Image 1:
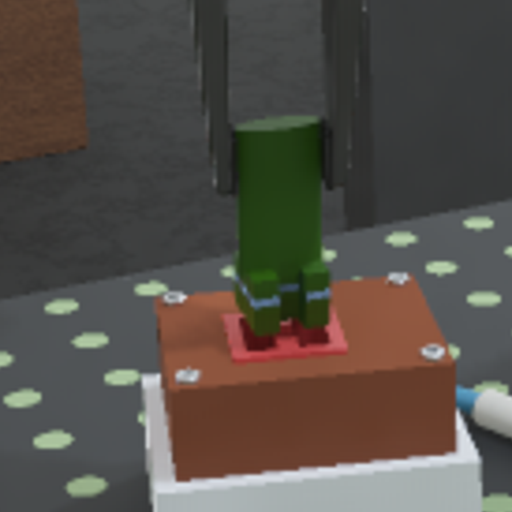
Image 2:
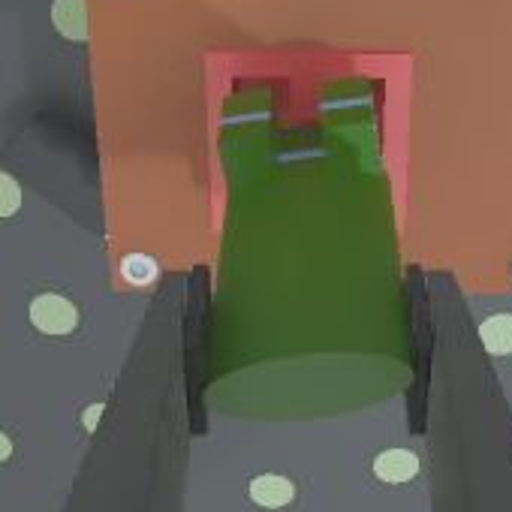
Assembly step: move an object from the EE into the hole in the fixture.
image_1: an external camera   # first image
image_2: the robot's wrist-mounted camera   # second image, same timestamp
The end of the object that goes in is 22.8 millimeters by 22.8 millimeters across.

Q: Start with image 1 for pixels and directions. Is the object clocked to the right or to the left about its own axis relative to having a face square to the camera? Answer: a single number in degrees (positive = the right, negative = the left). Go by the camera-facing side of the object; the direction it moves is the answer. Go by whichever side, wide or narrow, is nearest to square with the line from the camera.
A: 15
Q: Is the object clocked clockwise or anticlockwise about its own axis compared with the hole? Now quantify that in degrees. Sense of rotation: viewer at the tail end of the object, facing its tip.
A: Anticlockwise, 9 deg
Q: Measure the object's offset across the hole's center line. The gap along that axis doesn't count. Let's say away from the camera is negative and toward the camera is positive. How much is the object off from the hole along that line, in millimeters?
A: -2.2 mm
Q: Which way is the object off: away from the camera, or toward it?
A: away
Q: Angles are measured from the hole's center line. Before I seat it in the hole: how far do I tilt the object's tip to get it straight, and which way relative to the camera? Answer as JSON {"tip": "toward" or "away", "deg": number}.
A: {"tip": "toward", "deg": 2}
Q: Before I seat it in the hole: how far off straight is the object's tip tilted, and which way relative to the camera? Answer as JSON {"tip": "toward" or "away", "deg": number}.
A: {"tip": "away", "deg": 2}
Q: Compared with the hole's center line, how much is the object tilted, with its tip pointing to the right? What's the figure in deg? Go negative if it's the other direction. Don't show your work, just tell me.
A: -1
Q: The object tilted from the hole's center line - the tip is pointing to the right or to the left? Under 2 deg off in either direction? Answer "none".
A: none
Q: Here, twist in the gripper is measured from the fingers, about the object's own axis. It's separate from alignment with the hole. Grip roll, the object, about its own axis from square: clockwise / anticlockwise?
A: Anticlockwise
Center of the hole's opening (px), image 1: (284, 331)
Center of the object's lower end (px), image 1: (282, 315)
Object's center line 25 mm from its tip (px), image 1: (280, 237)
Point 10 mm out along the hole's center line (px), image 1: (282, 299)
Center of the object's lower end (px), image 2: (307, 145)
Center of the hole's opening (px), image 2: (308, 146)
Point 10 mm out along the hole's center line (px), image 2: (307, 174)
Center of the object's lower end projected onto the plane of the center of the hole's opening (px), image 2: (307, 134)
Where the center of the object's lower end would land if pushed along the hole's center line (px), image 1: (283, 328)
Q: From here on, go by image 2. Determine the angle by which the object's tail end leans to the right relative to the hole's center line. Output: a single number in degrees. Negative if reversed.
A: 1
